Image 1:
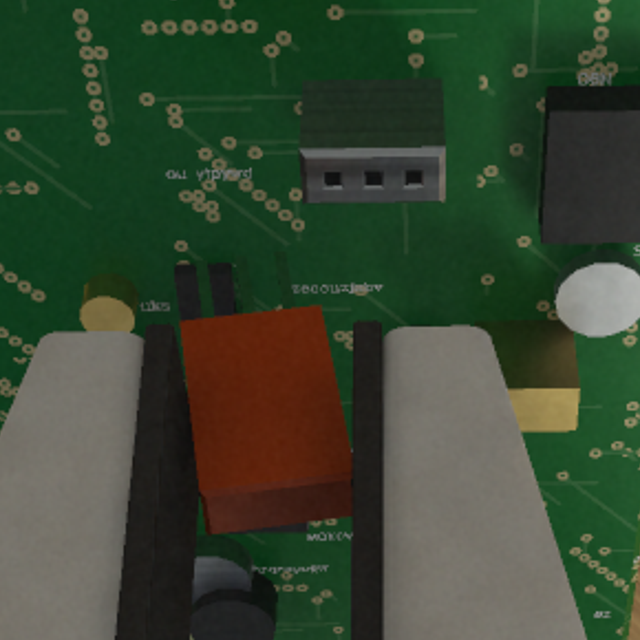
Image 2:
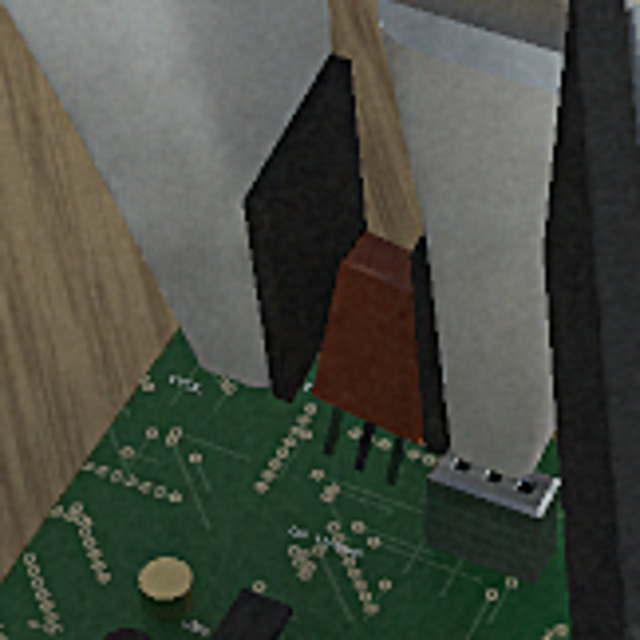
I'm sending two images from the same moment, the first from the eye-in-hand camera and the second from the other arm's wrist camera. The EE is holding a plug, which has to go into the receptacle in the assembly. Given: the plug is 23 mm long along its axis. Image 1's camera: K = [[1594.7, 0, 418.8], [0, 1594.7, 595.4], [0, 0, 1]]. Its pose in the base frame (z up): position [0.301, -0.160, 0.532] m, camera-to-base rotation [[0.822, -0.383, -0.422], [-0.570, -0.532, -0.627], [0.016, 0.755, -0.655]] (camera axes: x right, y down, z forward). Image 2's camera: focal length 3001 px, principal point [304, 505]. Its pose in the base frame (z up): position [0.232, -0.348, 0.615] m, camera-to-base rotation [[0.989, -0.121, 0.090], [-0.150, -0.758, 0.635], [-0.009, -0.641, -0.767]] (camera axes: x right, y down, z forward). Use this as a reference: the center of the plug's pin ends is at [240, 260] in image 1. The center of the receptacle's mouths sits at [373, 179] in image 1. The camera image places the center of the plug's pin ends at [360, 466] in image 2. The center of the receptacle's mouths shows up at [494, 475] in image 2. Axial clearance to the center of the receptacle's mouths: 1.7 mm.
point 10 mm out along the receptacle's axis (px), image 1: [372, 278]
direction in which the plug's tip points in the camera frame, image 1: [-0.17, -0.74, 0.65]
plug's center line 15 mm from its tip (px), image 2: [391, 338]
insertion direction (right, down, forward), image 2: [0.01, 0.64, 0.77]
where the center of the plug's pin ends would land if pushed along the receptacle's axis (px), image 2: [360, 481]
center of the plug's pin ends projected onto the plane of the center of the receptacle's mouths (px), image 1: [242, 244]
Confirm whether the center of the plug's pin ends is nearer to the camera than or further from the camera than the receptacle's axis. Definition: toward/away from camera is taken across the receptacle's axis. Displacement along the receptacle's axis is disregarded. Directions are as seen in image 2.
nearer
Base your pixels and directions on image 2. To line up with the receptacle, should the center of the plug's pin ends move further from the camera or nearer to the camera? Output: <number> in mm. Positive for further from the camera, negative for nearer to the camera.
1
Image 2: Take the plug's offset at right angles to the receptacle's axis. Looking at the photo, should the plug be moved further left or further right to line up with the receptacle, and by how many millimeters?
Further right, 10 mm
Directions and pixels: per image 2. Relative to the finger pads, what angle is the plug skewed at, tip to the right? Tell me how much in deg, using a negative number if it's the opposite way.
-9
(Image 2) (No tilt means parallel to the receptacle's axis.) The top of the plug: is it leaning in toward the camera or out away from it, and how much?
In toward the camera, 4 degrees
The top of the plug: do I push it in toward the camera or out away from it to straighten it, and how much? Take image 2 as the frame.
Out away from the camera, 4 degrees
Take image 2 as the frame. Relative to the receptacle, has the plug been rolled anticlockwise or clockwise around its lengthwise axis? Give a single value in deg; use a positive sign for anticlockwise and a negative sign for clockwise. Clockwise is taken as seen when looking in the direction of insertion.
0
